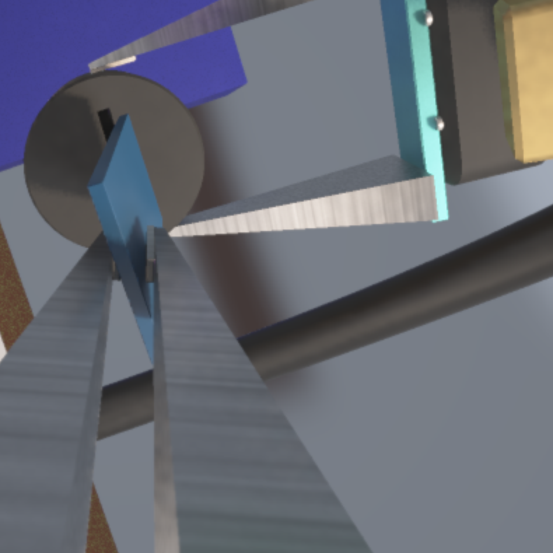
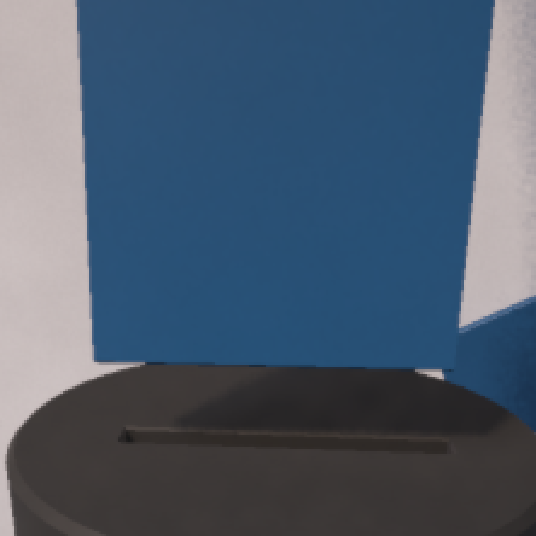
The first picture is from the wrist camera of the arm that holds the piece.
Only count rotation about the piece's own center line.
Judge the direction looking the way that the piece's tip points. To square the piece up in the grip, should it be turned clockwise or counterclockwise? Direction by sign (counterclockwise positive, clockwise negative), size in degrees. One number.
-21

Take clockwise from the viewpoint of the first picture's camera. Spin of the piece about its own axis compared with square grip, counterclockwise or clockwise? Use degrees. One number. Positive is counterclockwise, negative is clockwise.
+21

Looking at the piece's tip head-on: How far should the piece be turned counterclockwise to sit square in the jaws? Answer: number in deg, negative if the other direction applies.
+21

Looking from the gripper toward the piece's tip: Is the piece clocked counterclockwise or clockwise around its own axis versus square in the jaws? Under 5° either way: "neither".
Counterclockwise
